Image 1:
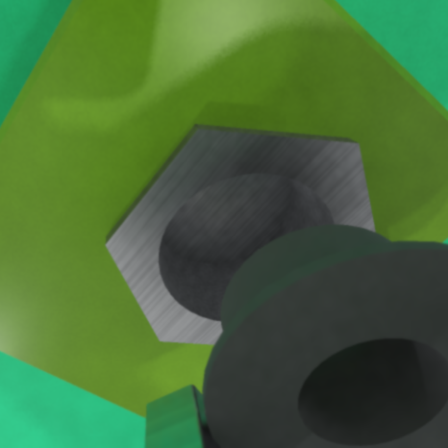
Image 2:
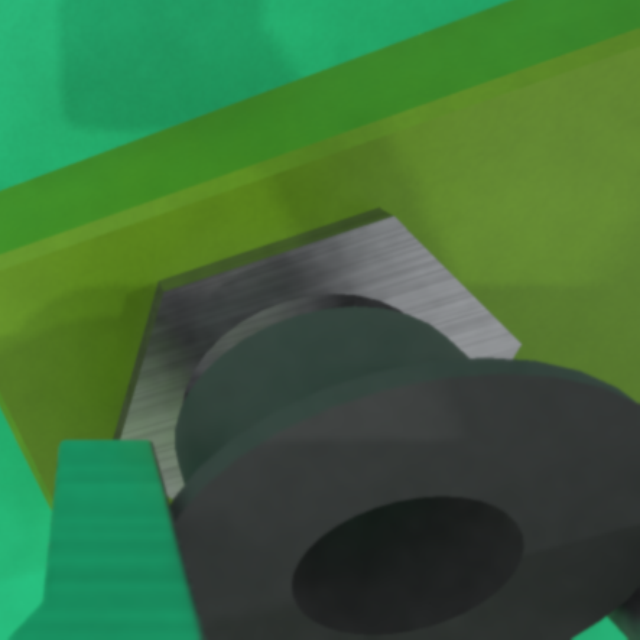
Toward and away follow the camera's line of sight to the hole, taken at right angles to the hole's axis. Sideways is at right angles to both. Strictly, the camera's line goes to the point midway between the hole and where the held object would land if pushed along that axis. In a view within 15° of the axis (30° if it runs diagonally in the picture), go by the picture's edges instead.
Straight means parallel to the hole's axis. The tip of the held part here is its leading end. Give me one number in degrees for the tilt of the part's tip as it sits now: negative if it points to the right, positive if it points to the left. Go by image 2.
-2°

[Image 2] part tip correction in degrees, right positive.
-2

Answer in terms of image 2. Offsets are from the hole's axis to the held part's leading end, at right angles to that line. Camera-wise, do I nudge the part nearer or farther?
farther

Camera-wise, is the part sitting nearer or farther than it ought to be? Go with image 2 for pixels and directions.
nearer

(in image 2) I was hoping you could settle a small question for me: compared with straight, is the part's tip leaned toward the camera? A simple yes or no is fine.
Yes

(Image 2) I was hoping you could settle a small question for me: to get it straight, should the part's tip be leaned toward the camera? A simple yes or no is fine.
No
